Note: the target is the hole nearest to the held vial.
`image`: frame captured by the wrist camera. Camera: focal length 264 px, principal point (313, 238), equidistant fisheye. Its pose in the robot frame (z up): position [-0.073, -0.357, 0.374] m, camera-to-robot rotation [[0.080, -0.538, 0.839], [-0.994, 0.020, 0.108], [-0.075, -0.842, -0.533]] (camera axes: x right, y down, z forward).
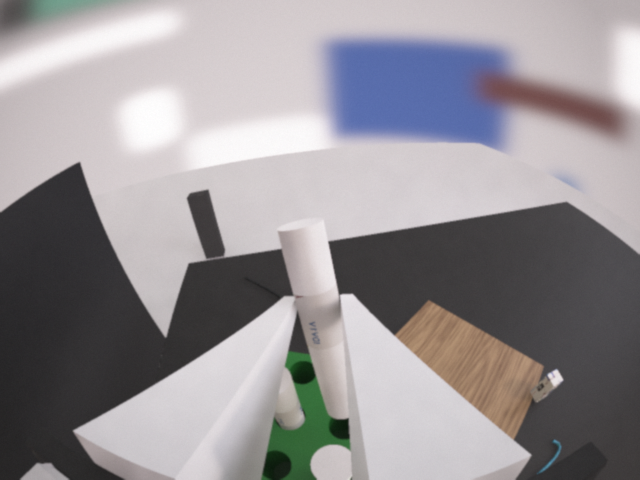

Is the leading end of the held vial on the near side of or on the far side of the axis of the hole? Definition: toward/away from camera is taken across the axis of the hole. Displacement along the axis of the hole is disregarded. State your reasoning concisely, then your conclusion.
Tip at (343, 407), hole at (344, 425)
Gap along the axis ≈ 34.3 mm
Pushed straight in, it lands at (342, 422)
Its miss has a component of 2.5 px to the far side
Scale that way ≈ 1.18 px/mm
Offset = 2.5 / 1.18 = 2.1 mm
Final answer: far side
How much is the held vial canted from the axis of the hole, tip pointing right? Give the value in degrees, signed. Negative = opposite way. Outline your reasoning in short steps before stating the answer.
Tip at (343, 407)
50 mm back along its center line: (329, 351)
If it were straight, that would be at (344, 372)
The difference has a component of 16.4 px left
At about 1.94 px/mm, that's 16.4 / 1.94 = 8.5 mm
Its top leans asin(8.5 / 50) = 10° that way, so its tip points right
Final answer: 10
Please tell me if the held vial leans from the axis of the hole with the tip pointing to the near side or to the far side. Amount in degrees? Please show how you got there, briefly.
If it were straight, the held vial would be seen about 21° from end-on
It's seen about 39° from end-on
Its top leans 39 - 21 = 18° to the far side, so its tip points to the near side
Final answer: 18° to the near side
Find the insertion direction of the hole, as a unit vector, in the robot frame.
[0.00, 0.00, -1.00]
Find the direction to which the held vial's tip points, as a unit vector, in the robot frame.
[-0.30, -0.16, -0.94]
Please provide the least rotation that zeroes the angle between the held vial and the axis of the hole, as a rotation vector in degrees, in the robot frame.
[9, -17, 0]
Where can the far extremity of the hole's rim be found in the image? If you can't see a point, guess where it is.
(345, 411)
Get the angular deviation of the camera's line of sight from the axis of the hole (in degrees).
17
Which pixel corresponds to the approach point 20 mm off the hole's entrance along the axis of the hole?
(345, 417)
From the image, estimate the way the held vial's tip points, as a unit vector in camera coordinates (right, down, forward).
[0.21, 0.95, 0.23]
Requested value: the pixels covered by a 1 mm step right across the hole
1.3
